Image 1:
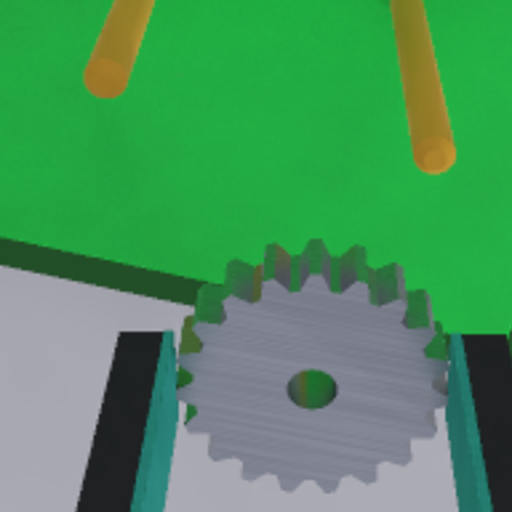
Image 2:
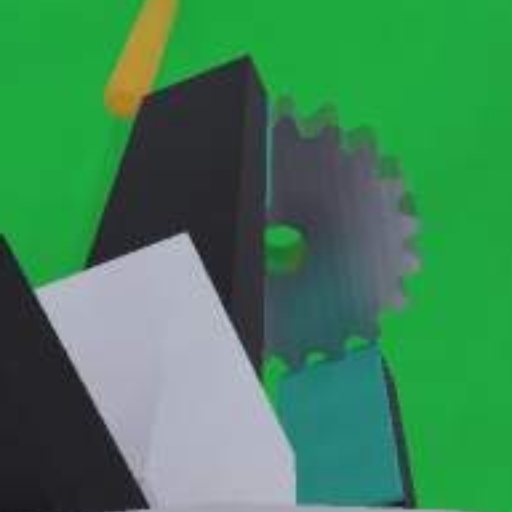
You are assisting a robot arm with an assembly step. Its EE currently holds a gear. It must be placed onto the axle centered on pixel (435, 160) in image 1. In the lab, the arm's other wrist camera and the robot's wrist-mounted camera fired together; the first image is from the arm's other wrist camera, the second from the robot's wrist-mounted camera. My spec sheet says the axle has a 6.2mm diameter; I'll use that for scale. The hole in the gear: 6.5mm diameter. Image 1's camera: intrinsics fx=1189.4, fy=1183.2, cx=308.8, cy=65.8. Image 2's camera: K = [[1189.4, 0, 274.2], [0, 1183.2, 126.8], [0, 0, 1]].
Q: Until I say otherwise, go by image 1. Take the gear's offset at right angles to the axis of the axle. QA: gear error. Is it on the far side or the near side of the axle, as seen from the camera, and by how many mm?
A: Far side, 15 mm

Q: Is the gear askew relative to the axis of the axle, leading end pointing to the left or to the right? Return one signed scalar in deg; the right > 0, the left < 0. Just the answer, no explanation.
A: 0
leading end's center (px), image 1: (312, 349)
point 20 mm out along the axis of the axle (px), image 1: (449, 236)
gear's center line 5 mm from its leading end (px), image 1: (312, 374)
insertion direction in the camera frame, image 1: [0.01, -0.42, 0.91]
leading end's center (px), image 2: (279, 223)
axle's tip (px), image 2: (124, 101)
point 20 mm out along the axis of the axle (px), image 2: (105, 149)
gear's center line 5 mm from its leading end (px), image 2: (280, 239)
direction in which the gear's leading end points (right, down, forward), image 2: [0.00, -0.33, 0.94]
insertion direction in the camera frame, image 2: [0.00, -0.33, 0.94]
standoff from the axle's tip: 22 mm
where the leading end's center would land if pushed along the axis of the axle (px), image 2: (279, 164)
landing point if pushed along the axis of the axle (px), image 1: (312, 257)
